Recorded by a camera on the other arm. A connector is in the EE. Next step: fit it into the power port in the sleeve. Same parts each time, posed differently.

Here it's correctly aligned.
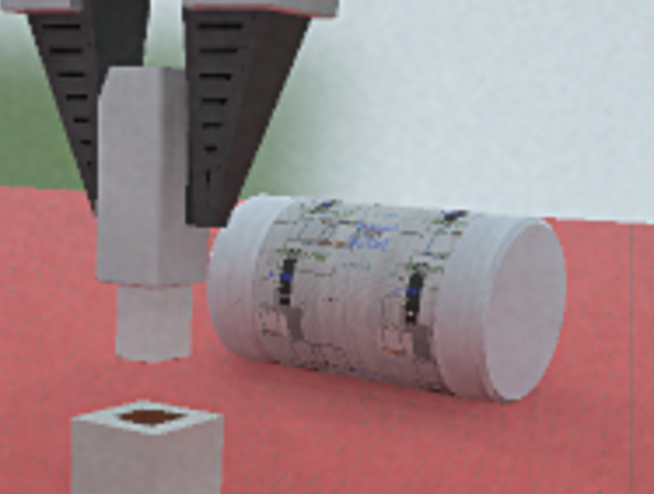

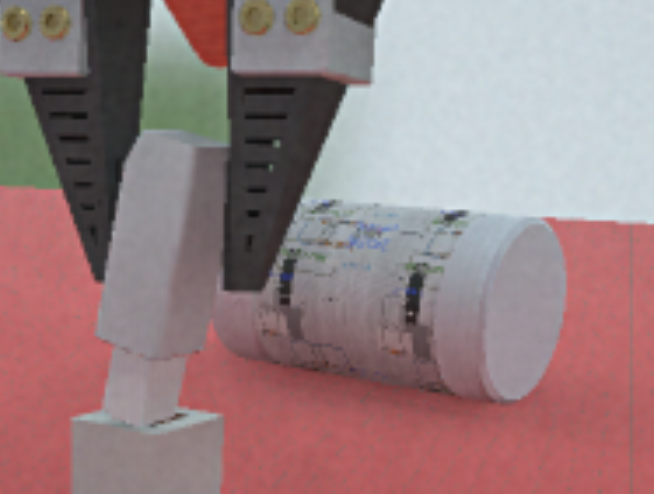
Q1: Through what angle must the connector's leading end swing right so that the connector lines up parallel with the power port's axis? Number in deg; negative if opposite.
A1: +9

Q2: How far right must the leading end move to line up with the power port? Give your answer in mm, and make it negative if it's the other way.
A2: +3

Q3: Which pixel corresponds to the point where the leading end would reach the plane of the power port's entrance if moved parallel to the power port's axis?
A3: (135, 420)

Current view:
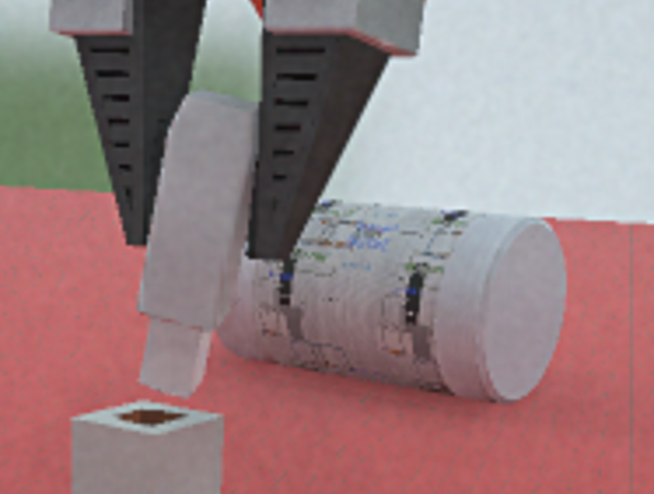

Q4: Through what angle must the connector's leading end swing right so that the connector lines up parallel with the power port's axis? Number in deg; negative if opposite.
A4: +9

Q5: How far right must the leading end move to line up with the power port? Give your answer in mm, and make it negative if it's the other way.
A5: -4

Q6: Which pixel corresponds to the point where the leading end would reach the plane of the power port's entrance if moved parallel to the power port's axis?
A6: (168, 424)

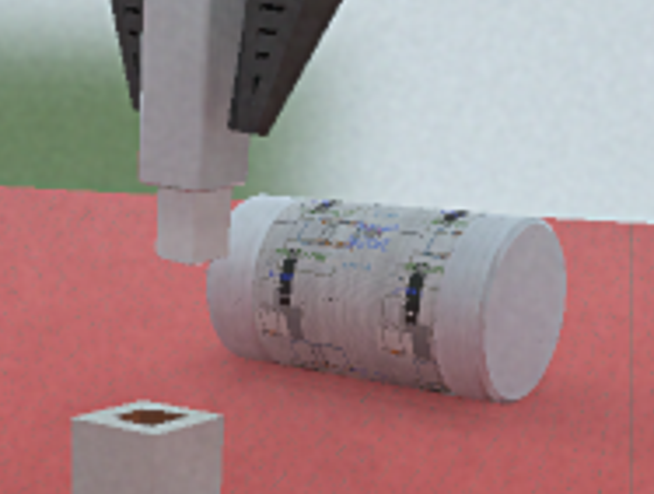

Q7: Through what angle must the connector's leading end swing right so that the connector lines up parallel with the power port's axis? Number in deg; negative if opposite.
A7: +1

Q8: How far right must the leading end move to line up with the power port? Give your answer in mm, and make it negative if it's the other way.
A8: -7

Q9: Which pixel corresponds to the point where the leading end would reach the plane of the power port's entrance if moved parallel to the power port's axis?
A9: (184, 406)

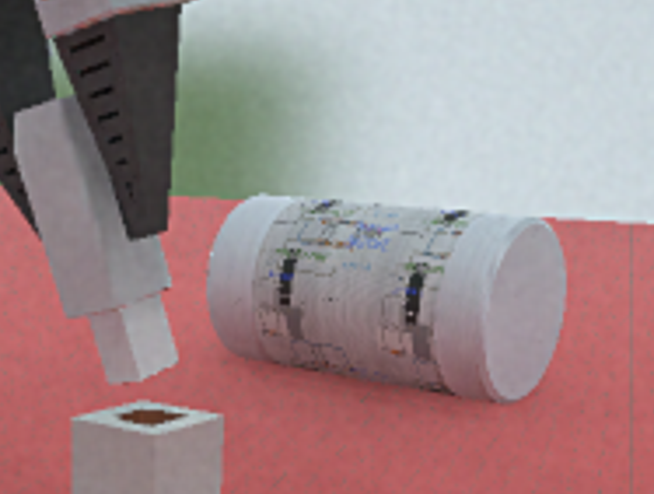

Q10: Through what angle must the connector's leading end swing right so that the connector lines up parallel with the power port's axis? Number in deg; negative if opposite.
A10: -18

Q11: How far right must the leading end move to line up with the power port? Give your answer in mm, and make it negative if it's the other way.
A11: +2

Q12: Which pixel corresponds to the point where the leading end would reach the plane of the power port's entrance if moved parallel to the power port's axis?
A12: (140, 415)

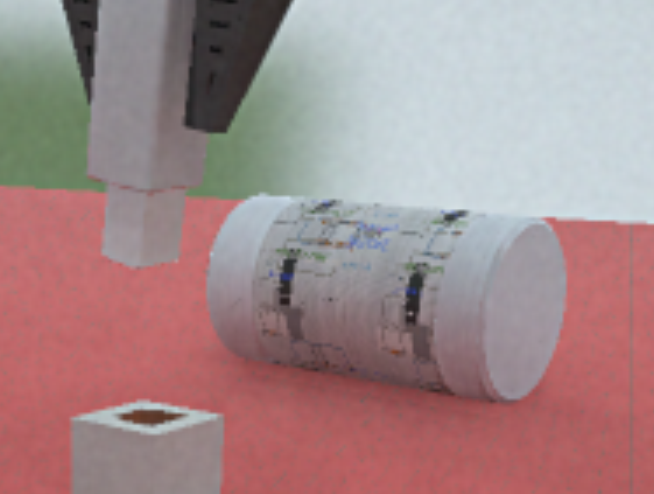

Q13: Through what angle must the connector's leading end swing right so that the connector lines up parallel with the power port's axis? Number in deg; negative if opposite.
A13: +4

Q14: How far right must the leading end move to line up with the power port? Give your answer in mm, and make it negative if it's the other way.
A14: +3

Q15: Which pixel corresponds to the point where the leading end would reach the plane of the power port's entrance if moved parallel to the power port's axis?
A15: (134, 420)
